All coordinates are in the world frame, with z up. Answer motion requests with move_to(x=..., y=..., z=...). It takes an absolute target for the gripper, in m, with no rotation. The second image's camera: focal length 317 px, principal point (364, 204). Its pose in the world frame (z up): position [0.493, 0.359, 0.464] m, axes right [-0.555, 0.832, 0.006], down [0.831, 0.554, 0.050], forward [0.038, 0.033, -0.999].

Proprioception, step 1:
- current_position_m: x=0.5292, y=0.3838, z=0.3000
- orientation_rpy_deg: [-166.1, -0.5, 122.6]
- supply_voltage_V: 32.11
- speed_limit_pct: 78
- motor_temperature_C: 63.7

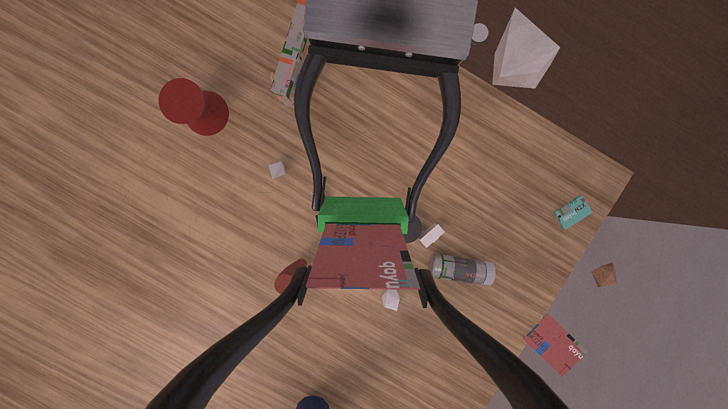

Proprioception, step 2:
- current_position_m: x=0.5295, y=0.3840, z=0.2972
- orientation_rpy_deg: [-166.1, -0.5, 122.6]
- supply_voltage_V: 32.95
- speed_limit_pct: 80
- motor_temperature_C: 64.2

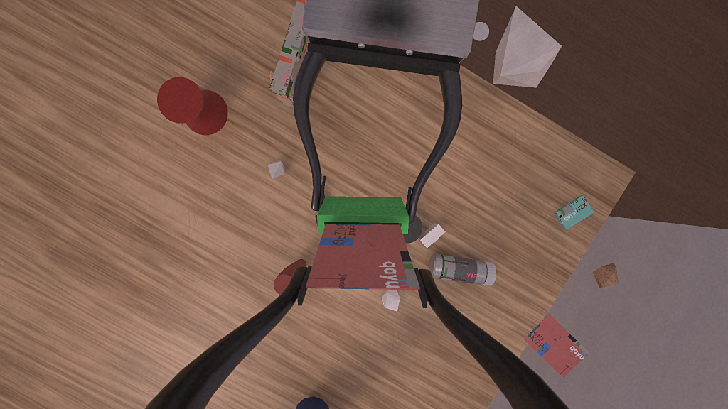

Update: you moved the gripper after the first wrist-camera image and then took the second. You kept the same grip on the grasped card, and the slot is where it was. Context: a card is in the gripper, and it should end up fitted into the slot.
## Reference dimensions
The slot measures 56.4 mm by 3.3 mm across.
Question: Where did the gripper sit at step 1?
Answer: x=0.5292, y=0.3838, z=0.3000
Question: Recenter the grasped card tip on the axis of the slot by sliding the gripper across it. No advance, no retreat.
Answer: move_to(x=0.5295, y=0.3840, z=0.2972)
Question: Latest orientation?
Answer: [-166.1, -0.5, 122.6]
